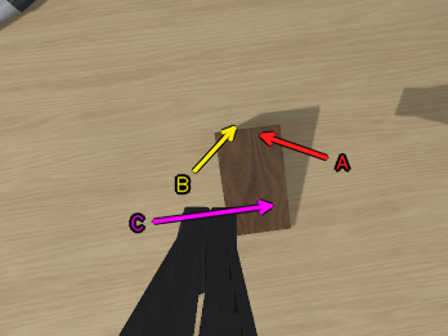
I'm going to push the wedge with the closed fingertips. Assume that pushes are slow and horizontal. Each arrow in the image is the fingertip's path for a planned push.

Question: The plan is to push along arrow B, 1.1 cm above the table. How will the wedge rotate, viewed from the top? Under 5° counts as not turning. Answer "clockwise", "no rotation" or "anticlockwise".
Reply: clockwise
